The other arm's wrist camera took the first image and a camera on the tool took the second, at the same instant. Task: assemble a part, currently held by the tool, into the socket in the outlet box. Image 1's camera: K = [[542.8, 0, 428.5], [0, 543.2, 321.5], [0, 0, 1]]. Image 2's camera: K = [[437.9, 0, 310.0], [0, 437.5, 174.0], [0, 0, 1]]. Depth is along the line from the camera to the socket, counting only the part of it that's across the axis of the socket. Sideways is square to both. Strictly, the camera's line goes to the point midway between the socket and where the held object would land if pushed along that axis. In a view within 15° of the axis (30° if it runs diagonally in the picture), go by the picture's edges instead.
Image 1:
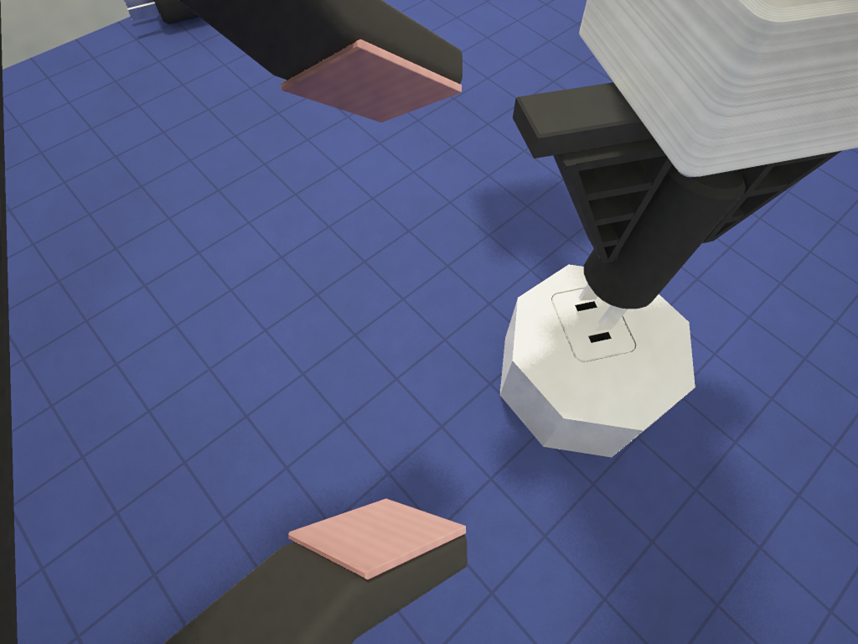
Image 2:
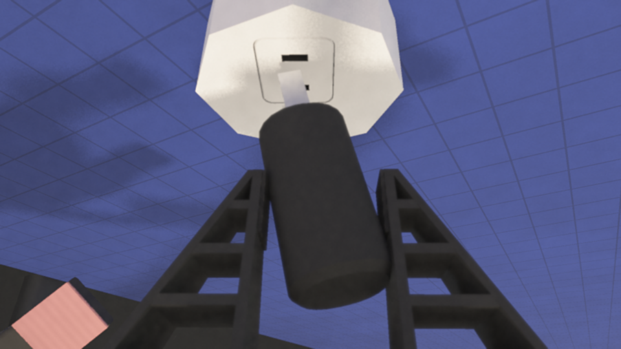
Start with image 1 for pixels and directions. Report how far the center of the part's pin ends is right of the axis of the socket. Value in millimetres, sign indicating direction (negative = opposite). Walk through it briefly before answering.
Leading end at [594, 313], socket at [592, 321]
Gap along the axis ≈ 6.0 mm
Pushed straight in, it lands at [589, 322]
Its miss has a component of 2.6 px left
Scale that way ≈ 2.98 px/mm
Offset = 2.6 / 2.98 = 0.9 mm
Answer: -0.9

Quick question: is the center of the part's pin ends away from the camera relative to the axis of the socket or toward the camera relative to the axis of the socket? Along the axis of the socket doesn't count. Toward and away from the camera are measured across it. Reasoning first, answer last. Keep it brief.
Image 1: leading end at [594, 313], socket at [592, 321]
Image 2: leading end at [290, 89], socket at [295, 73]
Let g be the gap along the axis, d the offset away from image 1's camera, and s the offset to the right in image 1
s ≈ -0.9 mm
In image 1 it looks 2.5 mm out along the axis: 0.56 g + 0.83 d = 2.5
In image 2 it looks 4.6 mm out along the axis: 0.74 g - 0.5 d + 0.45 s = 4.6
Solving: g = 6.0 mm, d = -1.1 mm
Answer: Toward

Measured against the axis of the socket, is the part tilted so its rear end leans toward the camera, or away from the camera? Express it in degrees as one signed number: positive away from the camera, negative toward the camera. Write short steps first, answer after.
Leading end at [594, 313]
50 mm back along its center line: [678, 199]
If it were straight, that would be at [650, 216]
The difference has a component of 31.4 px away from the camera
At about 2.8 px/mm, that's 31.4 / 2.8 = 11.2 mm
Its rear end leans asin(11.2 / 50) = 13° that way, so its leading end points toward the camera
Answer: 13

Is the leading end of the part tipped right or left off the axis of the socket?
Left

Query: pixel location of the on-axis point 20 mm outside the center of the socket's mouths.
[611, 290]

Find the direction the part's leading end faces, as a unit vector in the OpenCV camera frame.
[-0.21, 0.60, 0.77]

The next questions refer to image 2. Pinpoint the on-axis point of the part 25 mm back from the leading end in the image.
[308, 156]

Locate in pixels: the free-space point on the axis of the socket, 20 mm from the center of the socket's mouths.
[293, 128]

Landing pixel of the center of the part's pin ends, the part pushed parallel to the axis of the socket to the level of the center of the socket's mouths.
[291, 73]
